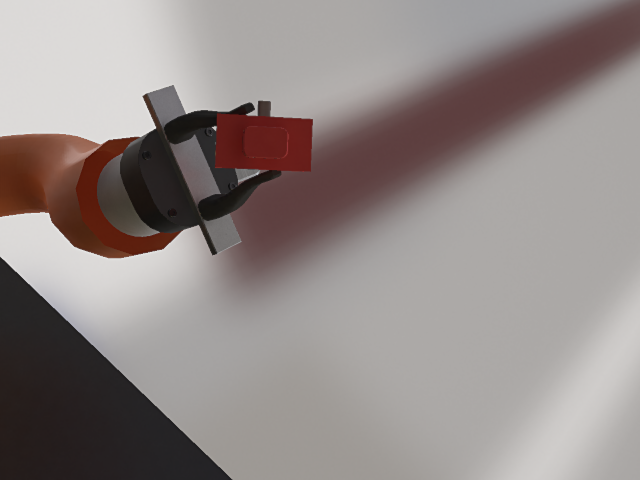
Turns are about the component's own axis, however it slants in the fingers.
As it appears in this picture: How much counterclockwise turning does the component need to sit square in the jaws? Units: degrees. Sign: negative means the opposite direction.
25

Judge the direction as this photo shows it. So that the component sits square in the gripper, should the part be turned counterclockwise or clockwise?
Counterclockwise
